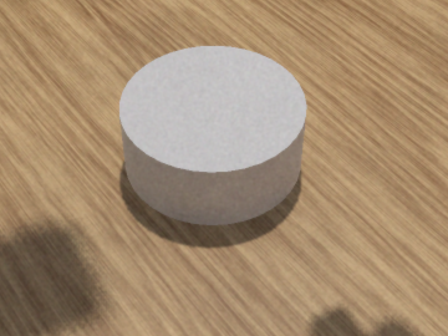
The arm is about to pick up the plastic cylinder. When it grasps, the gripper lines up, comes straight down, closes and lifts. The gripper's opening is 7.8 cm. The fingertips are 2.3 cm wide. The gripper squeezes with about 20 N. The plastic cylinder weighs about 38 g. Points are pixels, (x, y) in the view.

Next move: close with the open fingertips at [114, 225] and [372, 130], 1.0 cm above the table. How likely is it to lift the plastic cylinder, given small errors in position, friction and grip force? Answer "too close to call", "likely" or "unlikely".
too close to call
